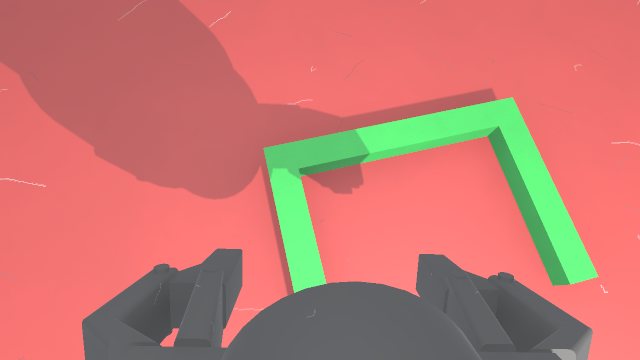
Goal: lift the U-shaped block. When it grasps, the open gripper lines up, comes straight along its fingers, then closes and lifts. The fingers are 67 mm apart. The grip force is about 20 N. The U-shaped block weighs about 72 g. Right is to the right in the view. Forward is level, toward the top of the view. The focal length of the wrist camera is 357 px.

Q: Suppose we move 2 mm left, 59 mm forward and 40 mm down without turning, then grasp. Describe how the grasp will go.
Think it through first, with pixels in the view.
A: Open fingertips: [259, 162] and [382, 166]
Their height above the table: 21 mm
Way in: clear.
Between the pads: nothing. They close 4 mm short of it.
Answer: The fingers miss it, and close on air.
